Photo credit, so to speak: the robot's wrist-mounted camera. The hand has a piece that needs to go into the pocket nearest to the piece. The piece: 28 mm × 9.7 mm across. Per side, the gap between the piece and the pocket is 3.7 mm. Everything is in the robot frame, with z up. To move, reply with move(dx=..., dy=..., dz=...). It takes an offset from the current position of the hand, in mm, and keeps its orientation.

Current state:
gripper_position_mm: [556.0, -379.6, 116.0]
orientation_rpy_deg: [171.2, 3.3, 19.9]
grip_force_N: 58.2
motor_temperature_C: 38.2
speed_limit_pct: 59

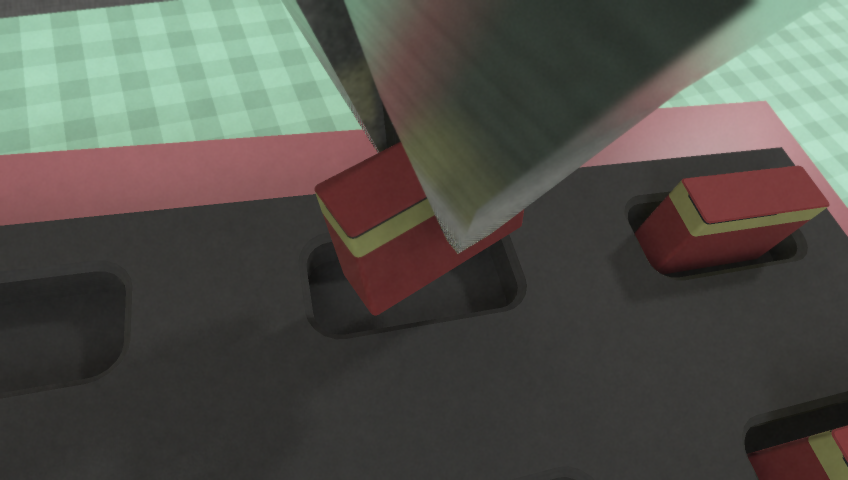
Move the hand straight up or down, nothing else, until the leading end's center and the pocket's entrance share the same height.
move(dx=0.0, dy=0.0, dz=-8.7)
